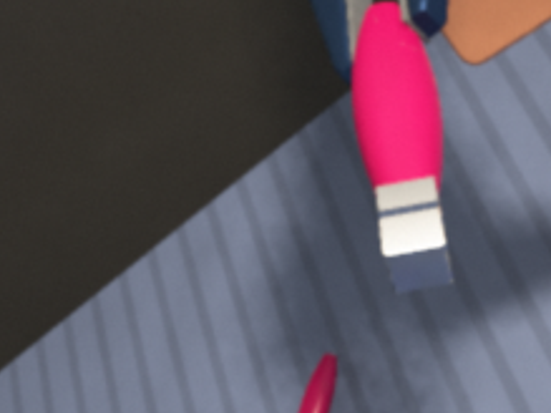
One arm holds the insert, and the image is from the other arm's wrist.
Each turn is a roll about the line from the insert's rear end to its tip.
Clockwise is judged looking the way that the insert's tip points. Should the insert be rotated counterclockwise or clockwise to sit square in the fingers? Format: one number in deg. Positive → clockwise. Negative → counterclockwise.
30.5
